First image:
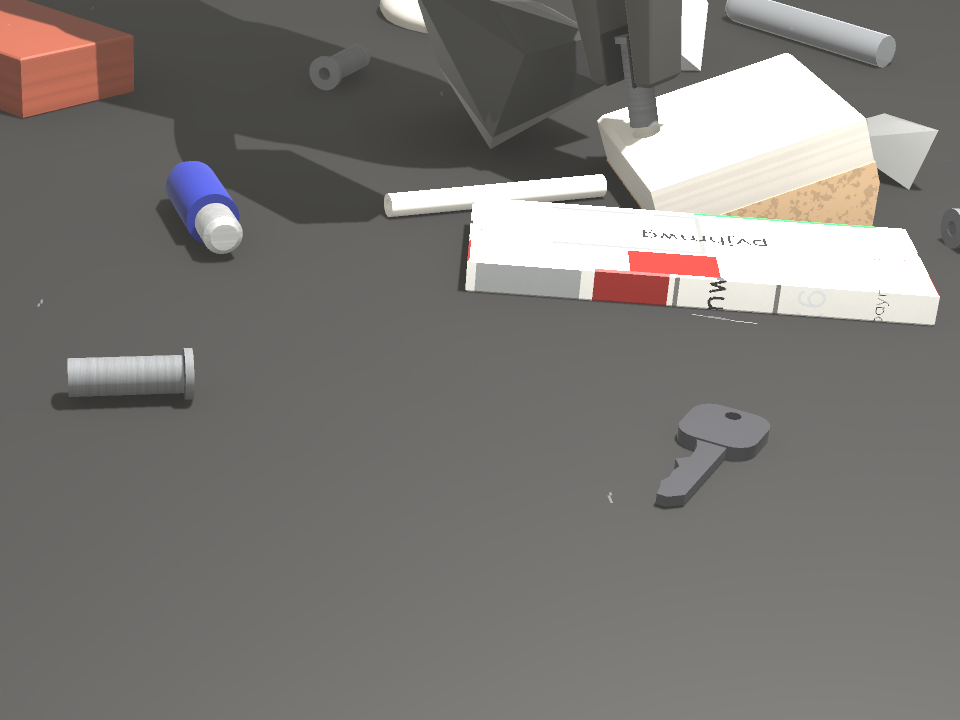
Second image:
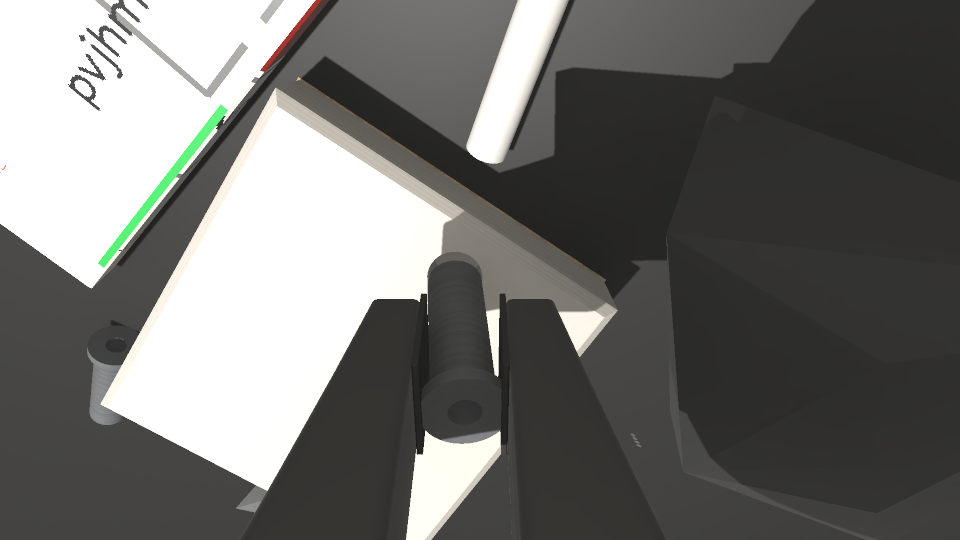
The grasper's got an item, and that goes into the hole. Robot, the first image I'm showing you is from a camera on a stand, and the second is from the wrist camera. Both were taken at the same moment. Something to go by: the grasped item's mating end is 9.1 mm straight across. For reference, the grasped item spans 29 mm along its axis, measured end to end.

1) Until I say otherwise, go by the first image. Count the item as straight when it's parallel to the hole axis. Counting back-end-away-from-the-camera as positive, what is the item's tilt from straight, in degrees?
14 degrees

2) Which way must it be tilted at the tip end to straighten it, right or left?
right

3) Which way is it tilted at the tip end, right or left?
left
